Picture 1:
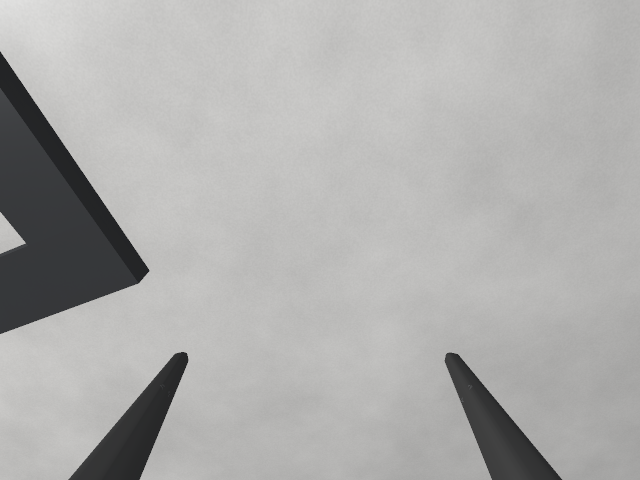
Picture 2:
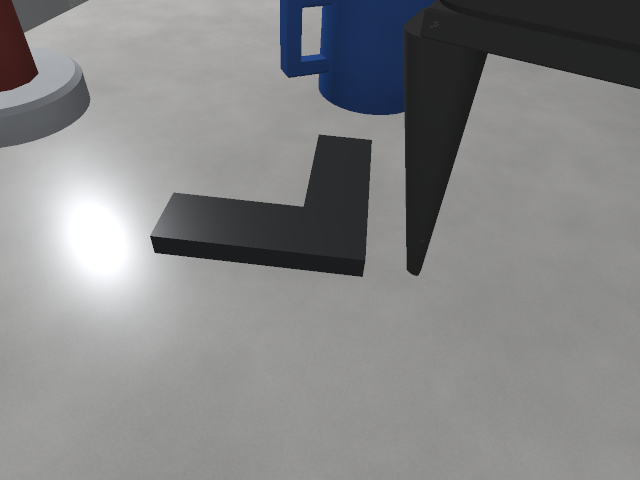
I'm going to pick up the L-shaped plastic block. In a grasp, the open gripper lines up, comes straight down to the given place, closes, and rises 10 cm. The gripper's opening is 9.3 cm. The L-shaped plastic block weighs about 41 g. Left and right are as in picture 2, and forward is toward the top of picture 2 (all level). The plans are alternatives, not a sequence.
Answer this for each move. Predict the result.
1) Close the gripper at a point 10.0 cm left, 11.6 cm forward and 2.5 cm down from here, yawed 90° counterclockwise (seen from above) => A finger hits the L-shaped plastic block on the way in.
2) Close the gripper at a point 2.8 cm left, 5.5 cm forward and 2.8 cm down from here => A finger hits the L-shaped plastic block on the way in.
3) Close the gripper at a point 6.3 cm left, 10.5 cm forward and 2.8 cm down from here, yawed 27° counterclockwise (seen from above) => It's held firmly, and lifts cleanly.
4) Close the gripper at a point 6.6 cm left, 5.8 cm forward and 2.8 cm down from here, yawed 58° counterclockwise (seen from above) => It slips out as the fingers close.
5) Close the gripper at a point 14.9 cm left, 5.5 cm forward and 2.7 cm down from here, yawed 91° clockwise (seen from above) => A finger catches its edge, and pushes it aside.
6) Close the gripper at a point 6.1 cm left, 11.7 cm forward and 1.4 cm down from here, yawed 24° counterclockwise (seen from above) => The fingers miss it, and close on air.
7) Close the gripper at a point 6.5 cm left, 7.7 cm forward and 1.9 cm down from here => The fingers miss it, and close on air.
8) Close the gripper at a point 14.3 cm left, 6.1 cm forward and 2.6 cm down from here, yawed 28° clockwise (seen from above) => It slips out as the fingers close.
